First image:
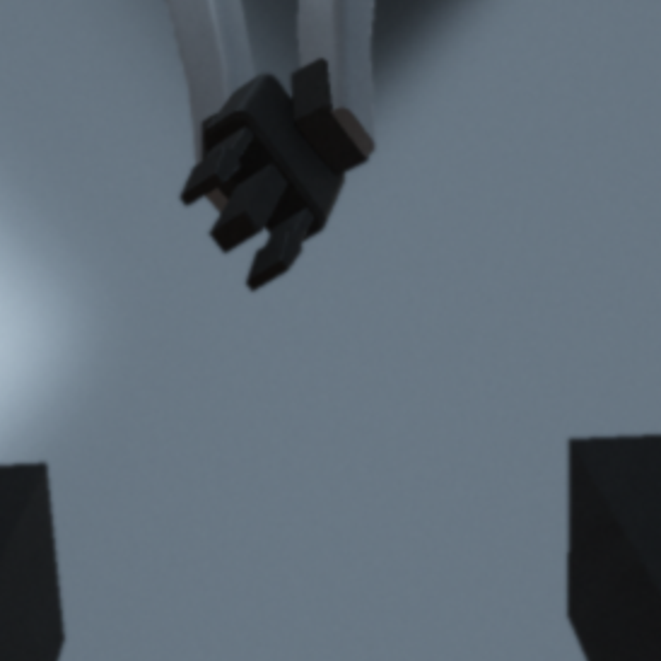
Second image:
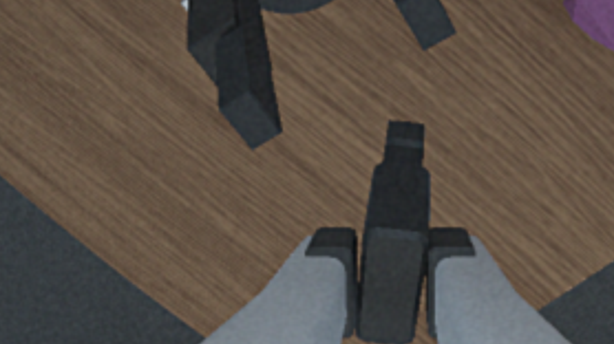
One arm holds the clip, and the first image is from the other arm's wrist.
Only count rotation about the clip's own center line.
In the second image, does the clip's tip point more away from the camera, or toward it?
away
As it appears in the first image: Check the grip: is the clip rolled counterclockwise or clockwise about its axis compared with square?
counterclockwise
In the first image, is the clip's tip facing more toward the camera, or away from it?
toward
